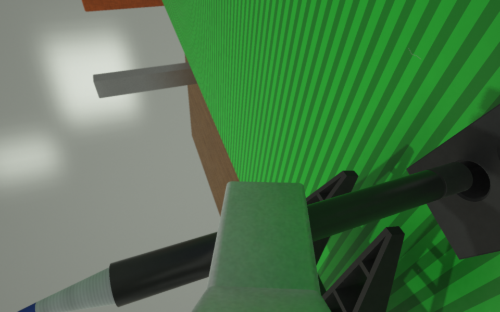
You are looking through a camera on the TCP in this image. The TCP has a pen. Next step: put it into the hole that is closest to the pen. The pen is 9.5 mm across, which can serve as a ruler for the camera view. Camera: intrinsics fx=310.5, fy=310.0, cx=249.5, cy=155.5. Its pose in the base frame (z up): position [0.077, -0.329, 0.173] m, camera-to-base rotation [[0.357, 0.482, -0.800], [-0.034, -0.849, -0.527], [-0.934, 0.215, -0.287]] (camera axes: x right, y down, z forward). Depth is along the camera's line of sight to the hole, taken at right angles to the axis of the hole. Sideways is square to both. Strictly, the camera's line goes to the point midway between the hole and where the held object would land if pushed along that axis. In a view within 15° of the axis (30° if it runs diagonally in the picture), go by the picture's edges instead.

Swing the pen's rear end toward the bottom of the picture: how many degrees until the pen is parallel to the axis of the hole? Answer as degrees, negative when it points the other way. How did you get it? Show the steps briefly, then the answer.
Leading end at (460, 175)
50 mm back along its center line: (324, 218)
If it were straight, that would be at (324, 218)
The difference has a component of 0.0 px toward the top of the picture
At about 3.81 px/mm, that's 0.0 / 3.81 = 0.0 mm
Its rear end leans asin(0.0 / 50) = 0° that way
So: 0
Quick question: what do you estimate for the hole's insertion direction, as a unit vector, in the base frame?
[0.00, 0.00, -1.00]
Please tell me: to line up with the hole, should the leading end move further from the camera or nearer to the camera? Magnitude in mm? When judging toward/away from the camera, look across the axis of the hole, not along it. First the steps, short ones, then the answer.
Leading end at (460, 175), hole at (468, 180)
Gap along the axis ≈ 4.3 mm
Pushed straight in, it lands at (470, 172)
Its miss has a component of 5.3 px nearer to the camera
Scale that way ≈ 2.77 px/mm
Offset = 5.3 / 2.77 = 1.9 mm
So: 1.9 mm further
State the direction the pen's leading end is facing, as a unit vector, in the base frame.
[0.00, 0.00, -1.00]
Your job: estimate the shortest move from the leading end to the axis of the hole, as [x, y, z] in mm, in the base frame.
[0.4, -2.8, 0.0]
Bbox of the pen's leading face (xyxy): [449, 164, 472, 187]
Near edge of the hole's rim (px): (485, 175)
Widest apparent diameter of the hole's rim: 42 px
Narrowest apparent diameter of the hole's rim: 33 px
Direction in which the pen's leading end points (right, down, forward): [0.93, -0.22, 0.29]
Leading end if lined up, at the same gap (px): (458, 183)
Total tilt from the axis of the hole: 0°
